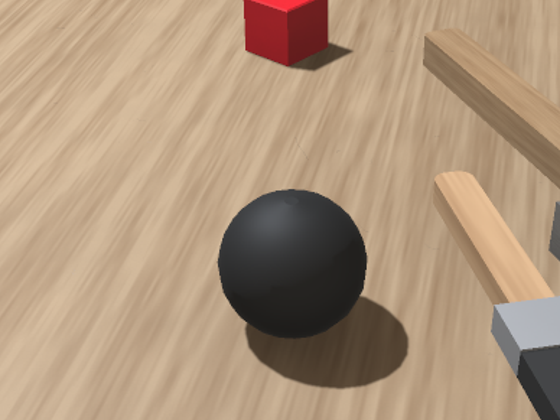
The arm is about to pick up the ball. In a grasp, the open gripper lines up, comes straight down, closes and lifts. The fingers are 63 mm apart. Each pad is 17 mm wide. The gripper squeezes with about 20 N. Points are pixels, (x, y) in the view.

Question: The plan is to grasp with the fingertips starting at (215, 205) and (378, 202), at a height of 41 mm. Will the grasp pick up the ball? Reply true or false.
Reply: false
